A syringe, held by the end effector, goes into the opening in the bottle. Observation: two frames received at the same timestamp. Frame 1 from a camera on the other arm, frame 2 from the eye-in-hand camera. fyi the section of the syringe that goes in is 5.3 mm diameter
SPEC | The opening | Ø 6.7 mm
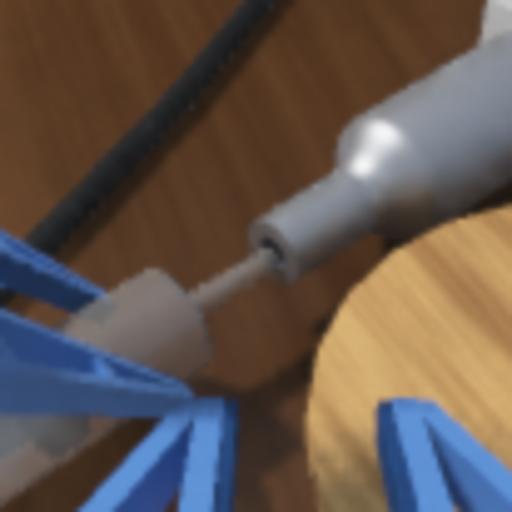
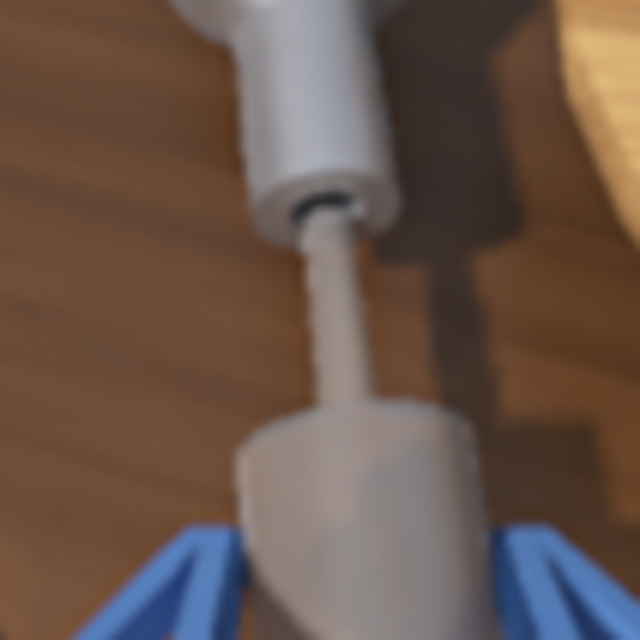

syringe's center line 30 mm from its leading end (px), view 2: (364, 530)
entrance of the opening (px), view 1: (272, 253)
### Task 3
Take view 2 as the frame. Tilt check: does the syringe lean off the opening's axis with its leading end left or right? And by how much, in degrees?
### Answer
right, 0.4 degrees
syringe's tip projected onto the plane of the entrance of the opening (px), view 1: (272, 257)
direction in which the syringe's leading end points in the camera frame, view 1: [0.74, -0.47, 0.48]
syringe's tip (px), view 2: (326, 220)
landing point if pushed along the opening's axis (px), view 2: (326, 218)
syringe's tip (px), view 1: (272, 257)
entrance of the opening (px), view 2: (326, 211)
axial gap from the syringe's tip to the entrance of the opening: 0.02 cm
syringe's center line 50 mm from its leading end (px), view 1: (49, 399)
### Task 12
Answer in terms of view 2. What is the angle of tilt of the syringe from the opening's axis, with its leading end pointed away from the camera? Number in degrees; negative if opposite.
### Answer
-0.4
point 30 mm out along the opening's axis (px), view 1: (145, 333)
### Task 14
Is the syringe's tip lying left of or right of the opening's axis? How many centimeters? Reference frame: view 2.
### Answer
left, 0.01 cm
